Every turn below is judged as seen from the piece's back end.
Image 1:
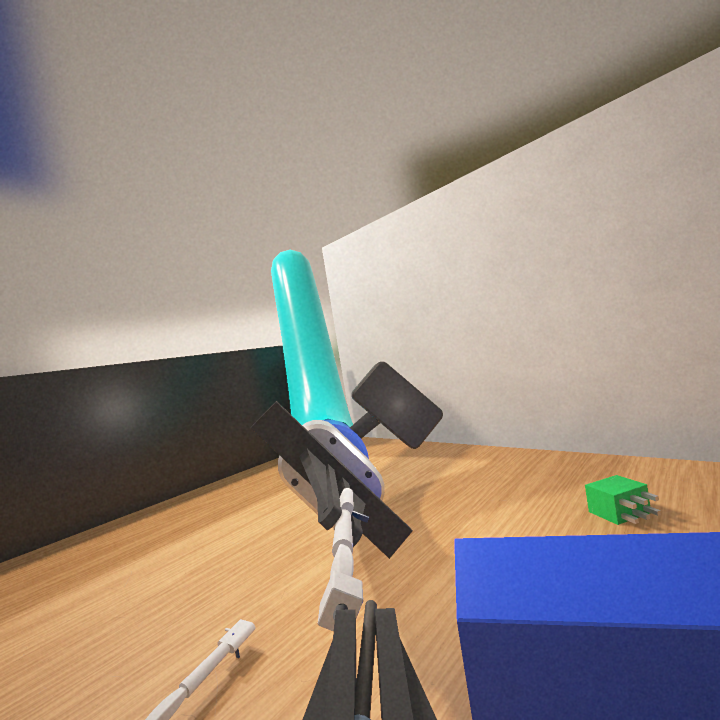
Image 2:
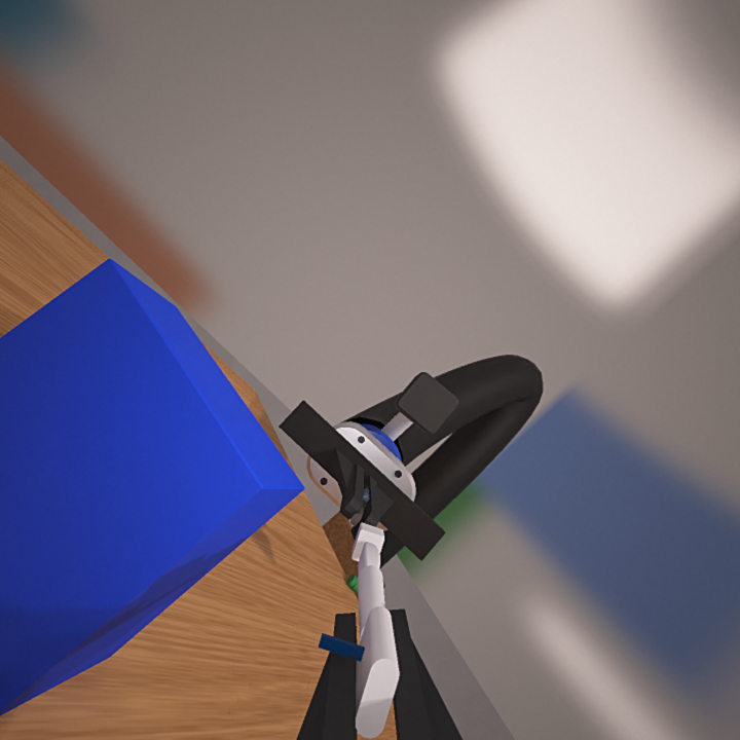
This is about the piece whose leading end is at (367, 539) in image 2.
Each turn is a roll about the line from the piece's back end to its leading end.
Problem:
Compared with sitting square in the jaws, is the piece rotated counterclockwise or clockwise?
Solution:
Clockwise
